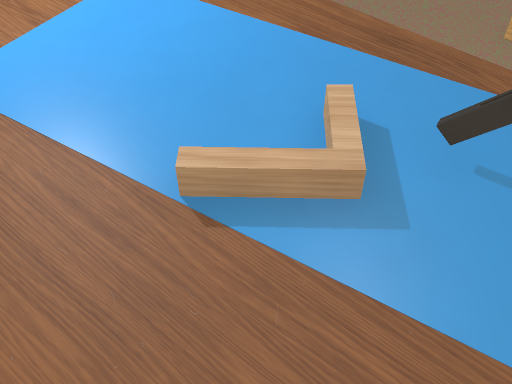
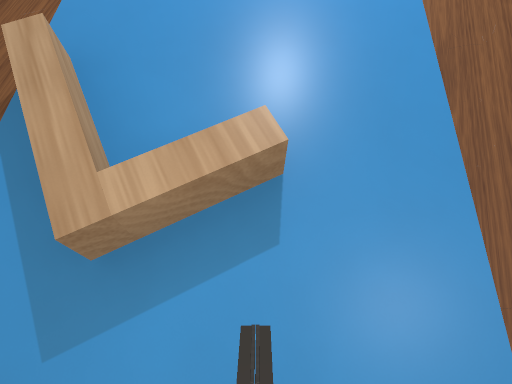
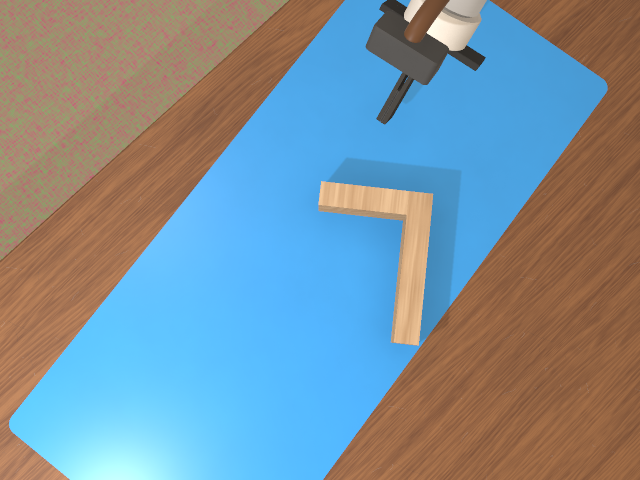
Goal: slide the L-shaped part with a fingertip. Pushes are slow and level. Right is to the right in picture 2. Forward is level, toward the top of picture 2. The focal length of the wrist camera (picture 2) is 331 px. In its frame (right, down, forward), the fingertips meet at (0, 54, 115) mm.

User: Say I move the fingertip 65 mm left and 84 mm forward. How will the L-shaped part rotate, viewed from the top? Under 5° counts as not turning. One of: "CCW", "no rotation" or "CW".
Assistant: no rotation

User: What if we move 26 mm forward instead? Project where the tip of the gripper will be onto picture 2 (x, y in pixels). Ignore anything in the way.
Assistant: (255, 271)

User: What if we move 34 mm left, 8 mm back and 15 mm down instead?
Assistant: (164, 372)
